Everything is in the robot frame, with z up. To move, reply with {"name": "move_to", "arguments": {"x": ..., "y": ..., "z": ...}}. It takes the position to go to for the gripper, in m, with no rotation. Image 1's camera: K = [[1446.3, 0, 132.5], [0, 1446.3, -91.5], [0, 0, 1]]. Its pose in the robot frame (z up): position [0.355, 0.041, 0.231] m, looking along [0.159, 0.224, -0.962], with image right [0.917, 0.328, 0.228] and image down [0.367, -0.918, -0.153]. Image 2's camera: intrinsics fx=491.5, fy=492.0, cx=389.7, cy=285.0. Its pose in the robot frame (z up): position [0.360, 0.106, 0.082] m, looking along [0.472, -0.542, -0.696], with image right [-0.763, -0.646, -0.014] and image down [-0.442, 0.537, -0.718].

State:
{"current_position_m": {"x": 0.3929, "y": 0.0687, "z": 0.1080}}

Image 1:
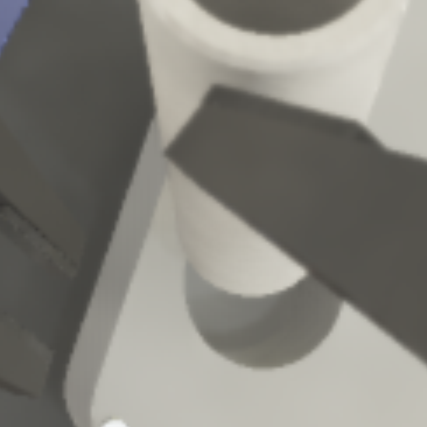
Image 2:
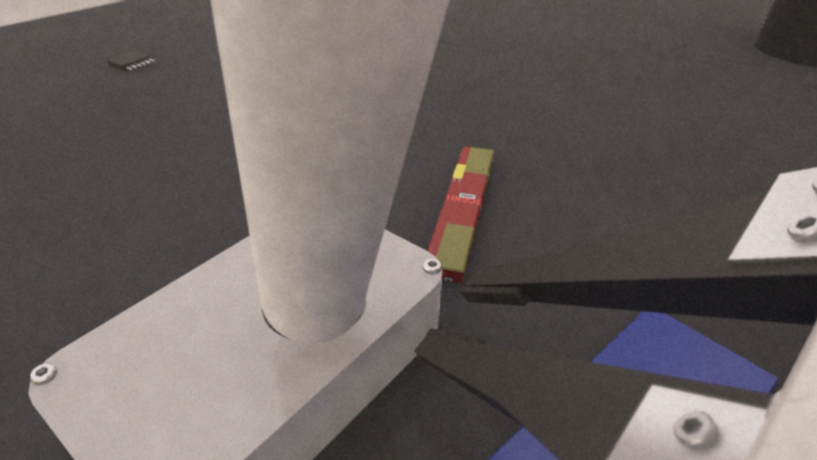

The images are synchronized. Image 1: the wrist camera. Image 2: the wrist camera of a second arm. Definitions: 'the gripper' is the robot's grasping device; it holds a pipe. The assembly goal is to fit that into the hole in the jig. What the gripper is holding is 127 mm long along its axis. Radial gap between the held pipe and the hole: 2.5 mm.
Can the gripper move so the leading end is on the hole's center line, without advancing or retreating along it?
{"name": "move_to", "arguments": {"x": 0.4040, "y": 0.0603, "z": 0.1080}}
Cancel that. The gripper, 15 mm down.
{"name": "move_to", "arguments": {"x": 0.3929, "y": 0.0687, "z": 0.0930}}
